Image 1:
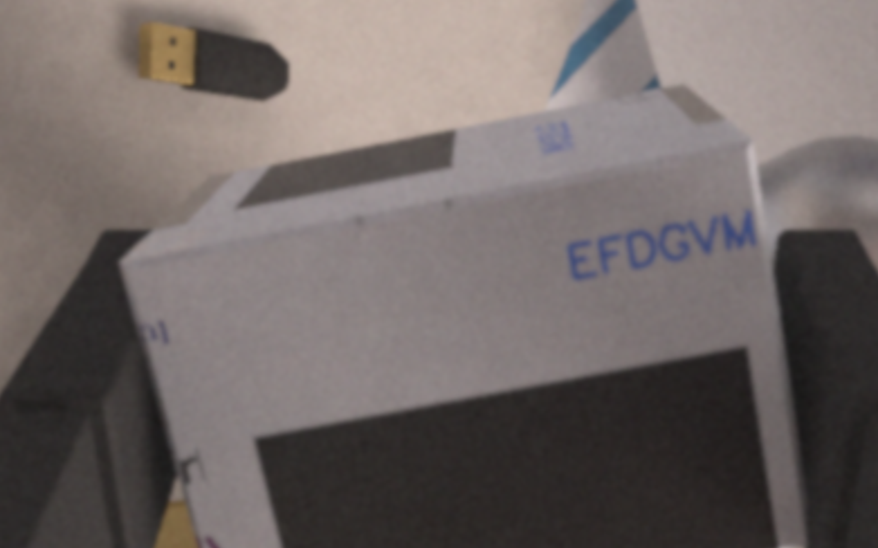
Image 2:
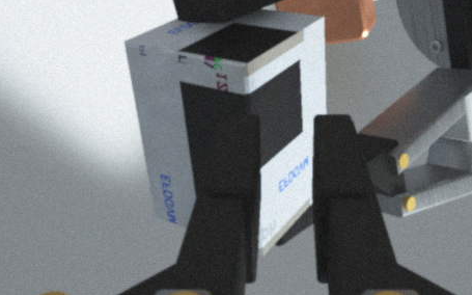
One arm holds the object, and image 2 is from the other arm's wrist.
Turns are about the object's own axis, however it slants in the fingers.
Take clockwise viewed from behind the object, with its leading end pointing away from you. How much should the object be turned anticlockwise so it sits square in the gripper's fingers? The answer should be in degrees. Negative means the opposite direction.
-11
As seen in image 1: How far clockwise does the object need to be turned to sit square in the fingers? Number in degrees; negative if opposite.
11
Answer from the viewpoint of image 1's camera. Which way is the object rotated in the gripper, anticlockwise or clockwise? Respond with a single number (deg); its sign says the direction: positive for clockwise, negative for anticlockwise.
-11
